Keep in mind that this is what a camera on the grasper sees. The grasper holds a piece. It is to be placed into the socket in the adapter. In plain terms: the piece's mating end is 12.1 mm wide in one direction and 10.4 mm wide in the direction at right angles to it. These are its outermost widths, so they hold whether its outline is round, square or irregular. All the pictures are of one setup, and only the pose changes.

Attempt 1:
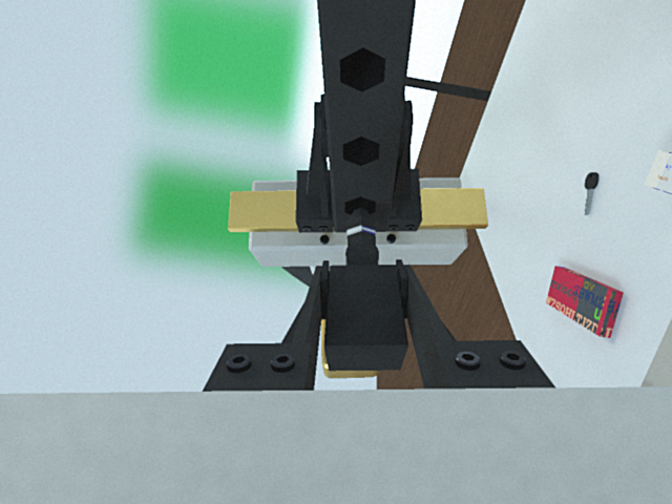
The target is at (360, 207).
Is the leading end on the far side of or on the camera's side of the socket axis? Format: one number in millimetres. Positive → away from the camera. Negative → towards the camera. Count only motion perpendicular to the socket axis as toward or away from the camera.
0.0
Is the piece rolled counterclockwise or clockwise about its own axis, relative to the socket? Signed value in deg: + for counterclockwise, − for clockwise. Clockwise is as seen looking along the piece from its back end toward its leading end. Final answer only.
0
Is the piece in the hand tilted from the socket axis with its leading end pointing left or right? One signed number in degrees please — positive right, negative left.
0
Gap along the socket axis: 2.1 mm

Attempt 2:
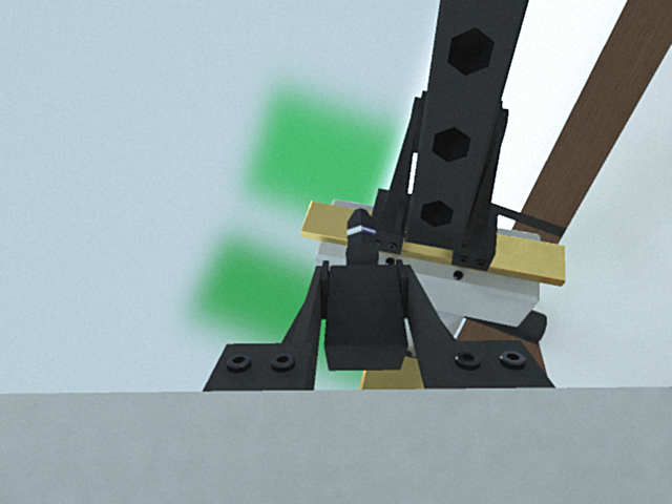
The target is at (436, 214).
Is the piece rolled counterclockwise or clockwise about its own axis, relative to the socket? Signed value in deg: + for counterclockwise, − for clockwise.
0
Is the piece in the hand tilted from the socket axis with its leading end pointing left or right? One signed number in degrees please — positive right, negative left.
-16
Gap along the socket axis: 7.9 mm

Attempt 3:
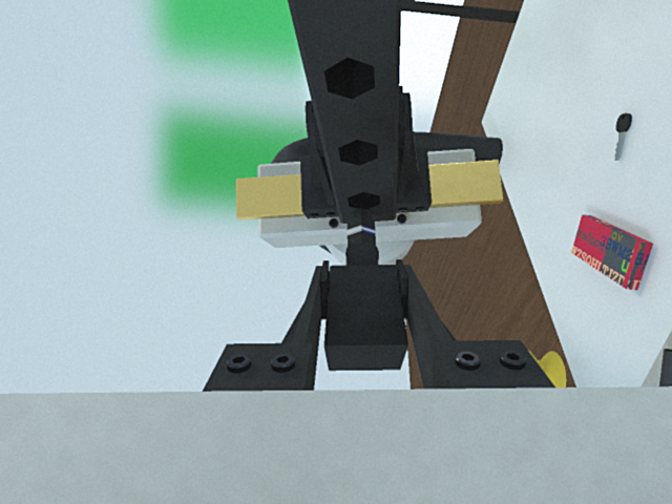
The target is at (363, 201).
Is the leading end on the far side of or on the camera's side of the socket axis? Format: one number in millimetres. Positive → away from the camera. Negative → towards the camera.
5.3
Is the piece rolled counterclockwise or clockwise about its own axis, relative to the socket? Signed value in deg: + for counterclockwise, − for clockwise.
-4
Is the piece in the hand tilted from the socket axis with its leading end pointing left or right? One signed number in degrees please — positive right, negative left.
1
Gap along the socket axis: 1.6 mm

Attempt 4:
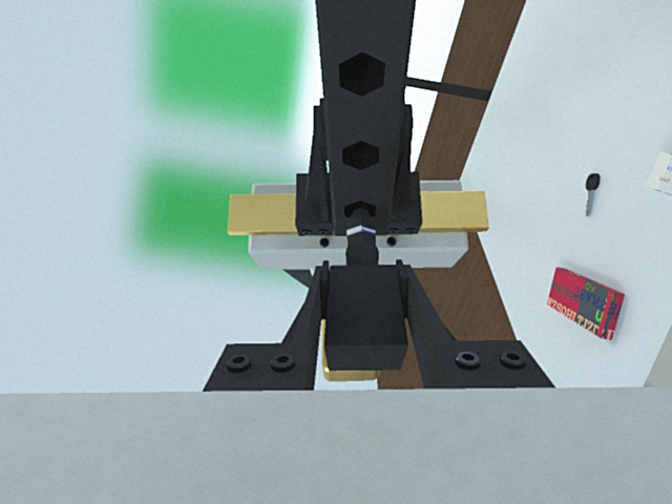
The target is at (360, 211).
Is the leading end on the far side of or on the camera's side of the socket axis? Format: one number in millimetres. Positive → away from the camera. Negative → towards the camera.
0.1
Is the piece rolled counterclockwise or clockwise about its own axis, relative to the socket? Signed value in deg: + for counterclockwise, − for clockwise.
0
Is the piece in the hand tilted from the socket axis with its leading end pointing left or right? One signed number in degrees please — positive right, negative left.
0
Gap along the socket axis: 0.1 mm

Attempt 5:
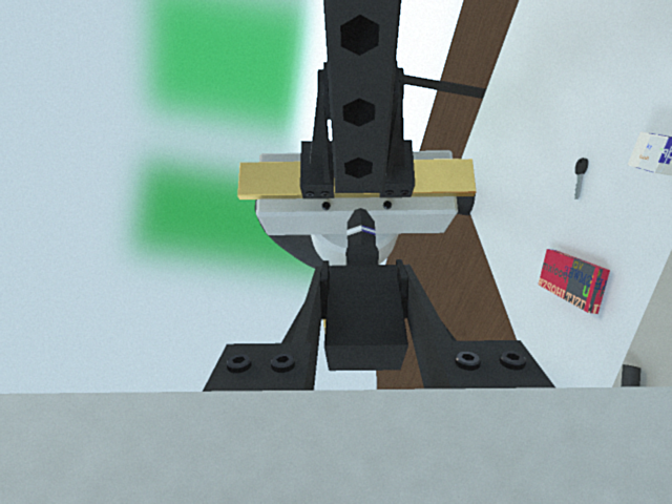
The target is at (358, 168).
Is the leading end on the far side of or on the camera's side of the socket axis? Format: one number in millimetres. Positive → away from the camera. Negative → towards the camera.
-6.6
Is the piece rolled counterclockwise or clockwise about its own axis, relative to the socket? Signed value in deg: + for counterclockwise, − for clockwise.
0
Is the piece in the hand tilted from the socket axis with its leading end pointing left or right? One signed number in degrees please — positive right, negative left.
0
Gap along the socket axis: 28.2 mm

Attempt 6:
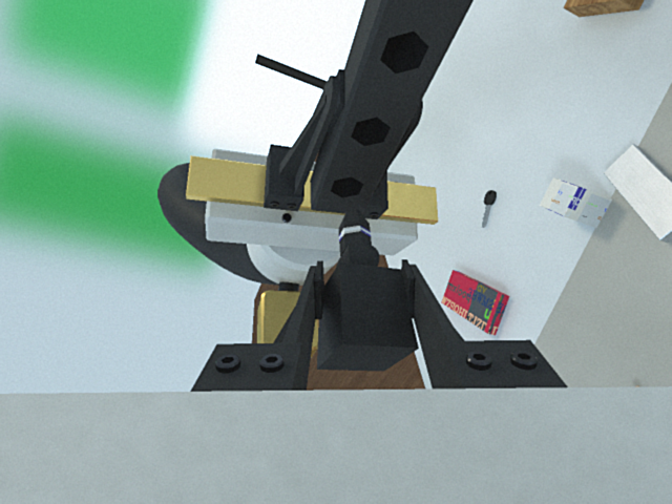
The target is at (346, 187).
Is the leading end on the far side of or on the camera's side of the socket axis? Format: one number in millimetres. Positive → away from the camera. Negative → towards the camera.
0.4
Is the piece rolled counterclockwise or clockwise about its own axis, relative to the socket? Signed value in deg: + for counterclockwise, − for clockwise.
-4
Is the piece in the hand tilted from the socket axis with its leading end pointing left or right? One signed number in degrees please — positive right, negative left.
0
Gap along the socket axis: 11.4 mm

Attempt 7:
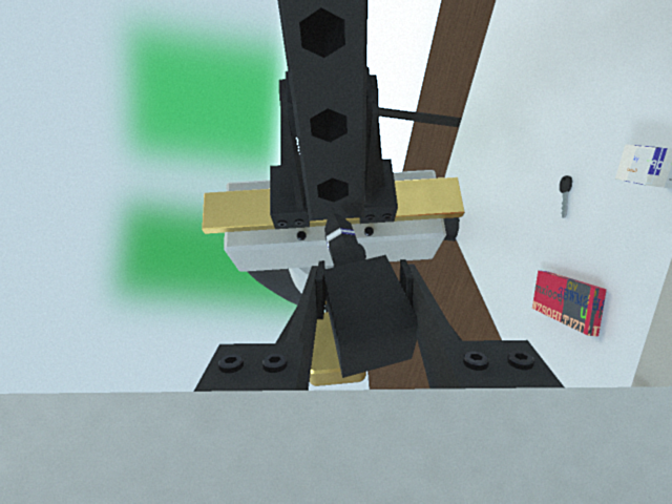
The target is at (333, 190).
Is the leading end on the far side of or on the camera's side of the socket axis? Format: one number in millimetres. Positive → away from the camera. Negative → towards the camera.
8.1
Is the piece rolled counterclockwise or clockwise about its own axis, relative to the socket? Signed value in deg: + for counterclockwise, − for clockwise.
0
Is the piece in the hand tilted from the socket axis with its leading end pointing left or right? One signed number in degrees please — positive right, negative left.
-11
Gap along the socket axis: 7.0 mm

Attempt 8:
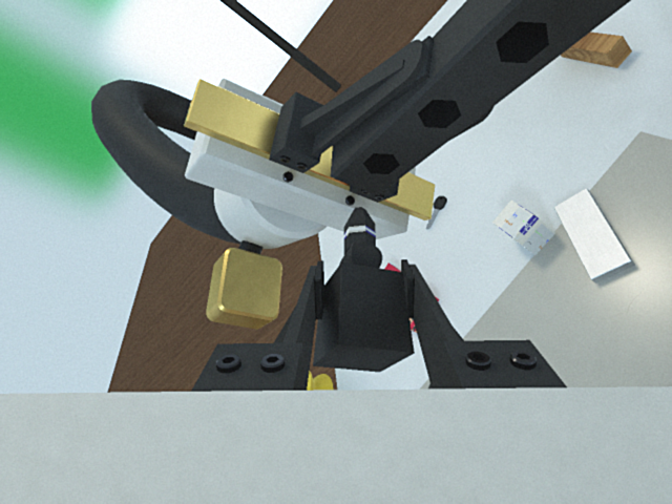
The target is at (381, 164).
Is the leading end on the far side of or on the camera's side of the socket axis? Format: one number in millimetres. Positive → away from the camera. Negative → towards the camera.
13.3
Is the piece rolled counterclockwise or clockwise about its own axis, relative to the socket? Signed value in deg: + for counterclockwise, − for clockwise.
13
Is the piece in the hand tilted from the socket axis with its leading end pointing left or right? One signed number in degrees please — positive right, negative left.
-2
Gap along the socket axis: 12.1 mm
